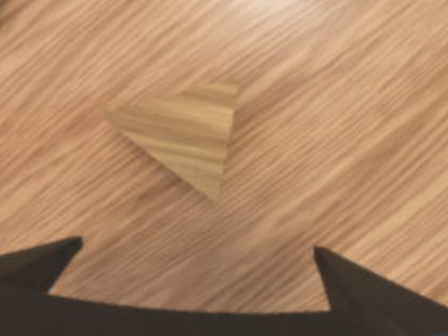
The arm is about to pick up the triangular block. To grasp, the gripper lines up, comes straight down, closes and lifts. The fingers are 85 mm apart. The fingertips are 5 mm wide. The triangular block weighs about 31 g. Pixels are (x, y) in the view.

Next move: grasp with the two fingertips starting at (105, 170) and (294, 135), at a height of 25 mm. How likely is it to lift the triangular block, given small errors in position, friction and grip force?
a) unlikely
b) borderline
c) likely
b
